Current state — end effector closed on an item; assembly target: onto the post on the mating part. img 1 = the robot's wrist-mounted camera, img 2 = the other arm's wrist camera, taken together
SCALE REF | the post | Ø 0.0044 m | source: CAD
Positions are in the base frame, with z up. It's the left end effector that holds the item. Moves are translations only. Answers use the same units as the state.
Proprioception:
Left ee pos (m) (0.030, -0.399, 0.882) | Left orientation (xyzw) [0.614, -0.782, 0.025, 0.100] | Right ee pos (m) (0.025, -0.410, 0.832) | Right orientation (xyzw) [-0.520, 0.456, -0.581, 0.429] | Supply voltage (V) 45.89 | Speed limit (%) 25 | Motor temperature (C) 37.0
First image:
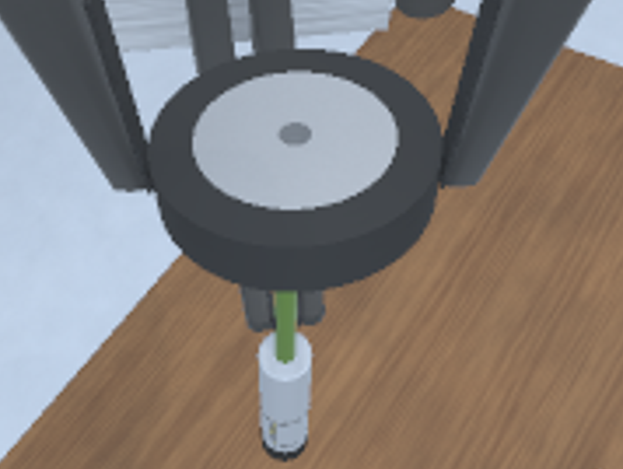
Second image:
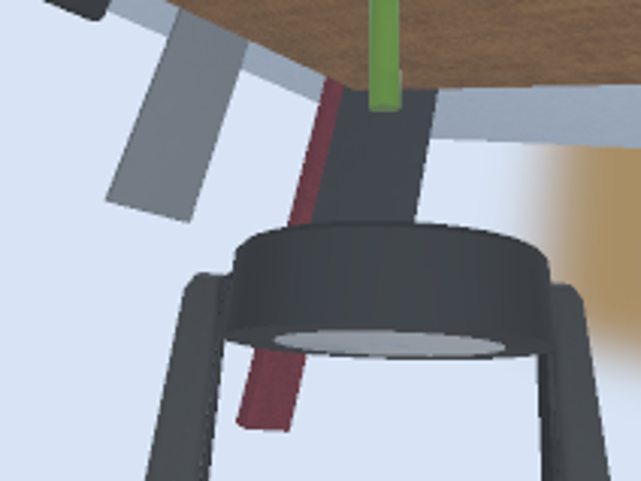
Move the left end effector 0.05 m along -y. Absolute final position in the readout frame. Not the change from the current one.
(0.030, -0.449, 0.882)
